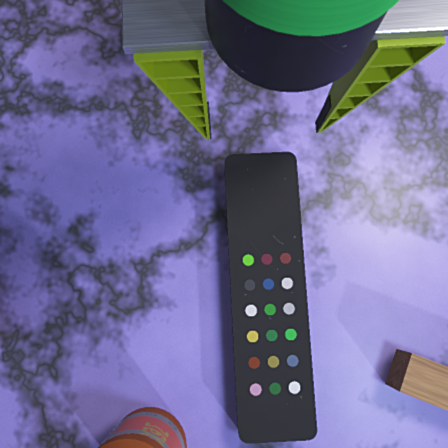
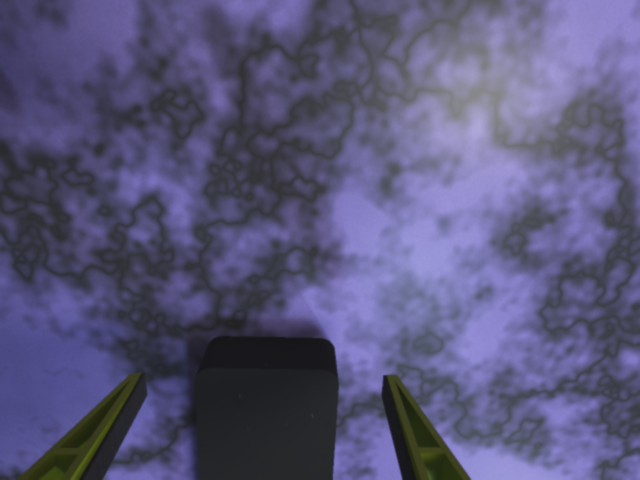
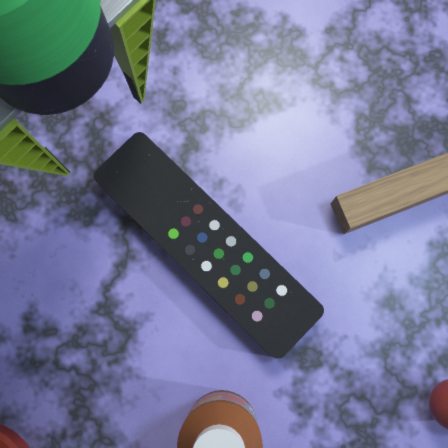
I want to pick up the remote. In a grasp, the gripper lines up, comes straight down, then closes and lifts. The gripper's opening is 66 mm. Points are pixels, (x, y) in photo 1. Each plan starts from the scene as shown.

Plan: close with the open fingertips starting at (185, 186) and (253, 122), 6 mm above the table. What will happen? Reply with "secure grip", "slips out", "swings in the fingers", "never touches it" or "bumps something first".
never touches it

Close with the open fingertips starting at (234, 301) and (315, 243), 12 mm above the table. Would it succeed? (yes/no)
no

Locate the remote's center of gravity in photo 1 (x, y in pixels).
(267, 290)
